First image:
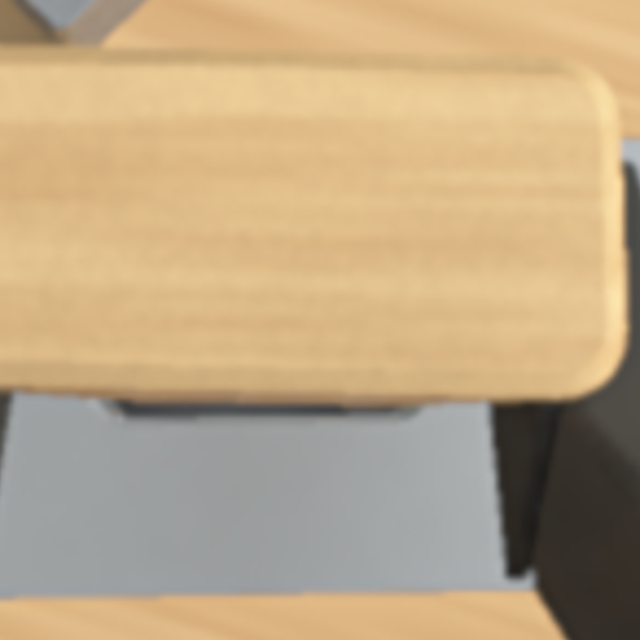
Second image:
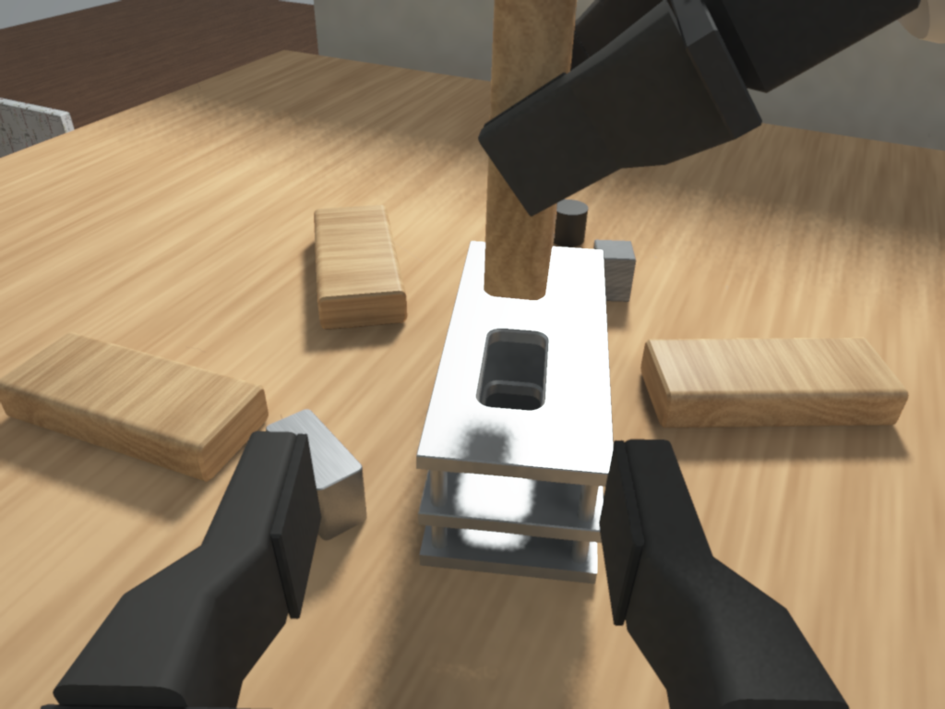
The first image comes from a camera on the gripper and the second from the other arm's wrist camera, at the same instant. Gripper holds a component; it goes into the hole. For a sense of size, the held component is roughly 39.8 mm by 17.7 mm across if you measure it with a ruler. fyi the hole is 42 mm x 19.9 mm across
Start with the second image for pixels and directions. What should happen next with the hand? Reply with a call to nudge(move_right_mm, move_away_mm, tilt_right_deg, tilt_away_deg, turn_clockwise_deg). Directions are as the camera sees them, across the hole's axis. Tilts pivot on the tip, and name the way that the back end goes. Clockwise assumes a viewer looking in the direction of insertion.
nudge(0.1, -0.1, 0, 0, -2)
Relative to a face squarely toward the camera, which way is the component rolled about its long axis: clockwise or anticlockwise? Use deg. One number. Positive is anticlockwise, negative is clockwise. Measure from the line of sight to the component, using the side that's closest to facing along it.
-4
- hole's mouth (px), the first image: (258, 334)
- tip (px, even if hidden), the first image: (256, 315)
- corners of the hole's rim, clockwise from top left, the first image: (92, 257), (423, 252), (428, 414), (90, 419)
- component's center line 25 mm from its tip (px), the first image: (254, 299)
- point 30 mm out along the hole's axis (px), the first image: (256, 320)
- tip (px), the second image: (520, 266)
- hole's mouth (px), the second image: (514, 366)
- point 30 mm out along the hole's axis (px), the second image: (519, 286)
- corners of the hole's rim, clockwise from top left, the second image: (490, 328), (547, 332), (542, 410), (476, 404)
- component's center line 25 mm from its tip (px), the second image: (525, 187)
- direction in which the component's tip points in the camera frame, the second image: [-0.02, 0.81, 0.59]
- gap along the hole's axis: 37 mm
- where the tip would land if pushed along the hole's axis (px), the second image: (513, 366)
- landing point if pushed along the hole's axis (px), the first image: (259, 333)
